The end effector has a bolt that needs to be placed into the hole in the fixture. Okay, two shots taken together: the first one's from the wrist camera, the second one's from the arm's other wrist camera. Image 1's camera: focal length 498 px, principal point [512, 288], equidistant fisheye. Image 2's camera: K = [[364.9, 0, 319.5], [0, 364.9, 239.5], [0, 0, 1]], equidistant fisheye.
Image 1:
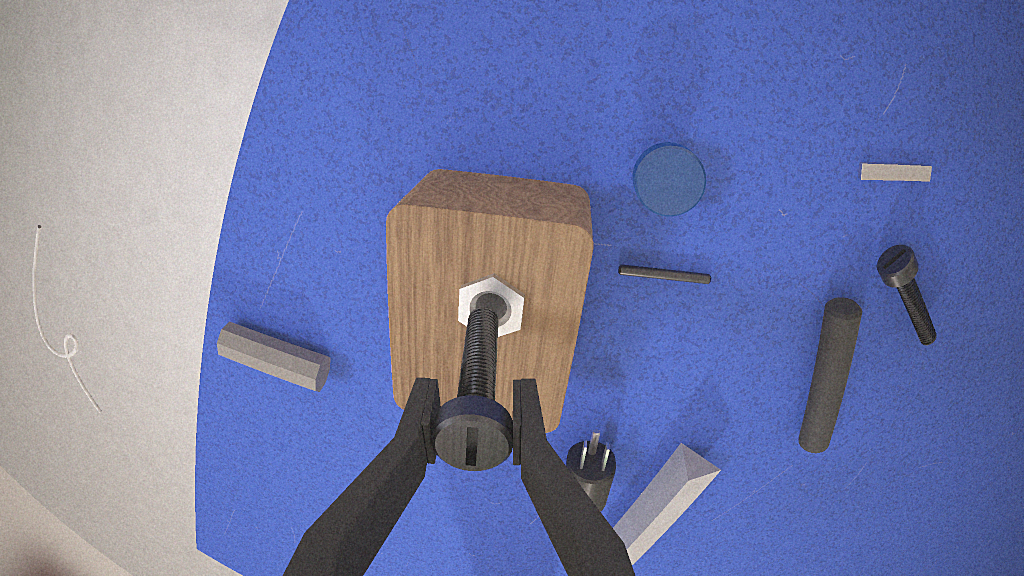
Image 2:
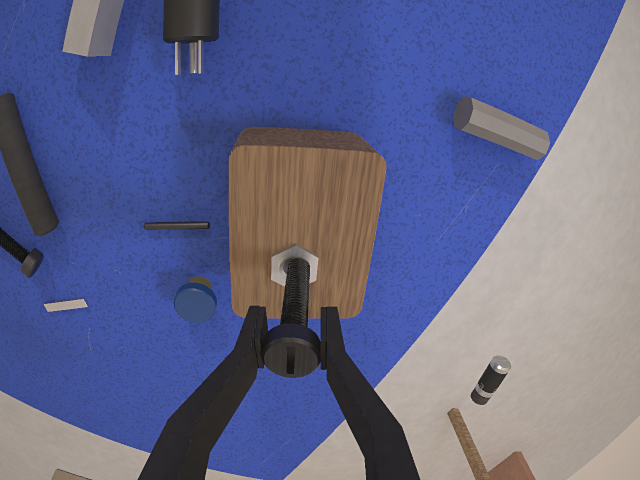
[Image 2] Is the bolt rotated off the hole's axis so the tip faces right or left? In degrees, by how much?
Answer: Right, 6.7°
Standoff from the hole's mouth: 2.7 mm
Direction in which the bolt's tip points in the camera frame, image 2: [0.00, -0.47, 0.88]
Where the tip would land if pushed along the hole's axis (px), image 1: [484, 315]
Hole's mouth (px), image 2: [294, 269]
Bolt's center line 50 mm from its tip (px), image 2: [293, 330]
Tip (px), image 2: [299, 266]
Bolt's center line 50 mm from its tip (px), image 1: [475, 405]
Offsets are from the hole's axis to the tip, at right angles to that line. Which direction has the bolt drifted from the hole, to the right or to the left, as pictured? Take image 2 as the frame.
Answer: It has drifted to the right.
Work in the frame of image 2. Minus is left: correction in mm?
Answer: -2.6 mm
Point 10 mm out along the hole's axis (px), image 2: [295, 279]
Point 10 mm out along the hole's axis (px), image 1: [486, 323]
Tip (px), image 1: [483, 319]
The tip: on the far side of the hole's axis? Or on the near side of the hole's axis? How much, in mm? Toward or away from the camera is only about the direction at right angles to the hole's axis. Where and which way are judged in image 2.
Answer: Near side, 2.8 mm
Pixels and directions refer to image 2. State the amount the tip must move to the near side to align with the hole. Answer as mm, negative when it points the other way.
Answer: -2.8
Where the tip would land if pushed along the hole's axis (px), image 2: [298, 264]
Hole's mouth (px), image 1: [490, 309]
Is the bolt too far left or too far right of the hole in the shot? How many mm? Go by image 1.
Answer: Left, 1.5 mm
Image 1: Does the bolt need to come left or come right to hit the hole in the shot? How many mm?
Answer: Right, 1.5 mm
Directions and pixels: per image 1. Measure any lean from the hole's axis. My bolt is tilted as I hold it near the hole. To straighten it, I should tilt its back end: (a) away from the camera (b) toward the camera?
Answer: a
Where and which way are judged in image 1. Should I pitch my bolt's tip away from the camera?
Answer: No.
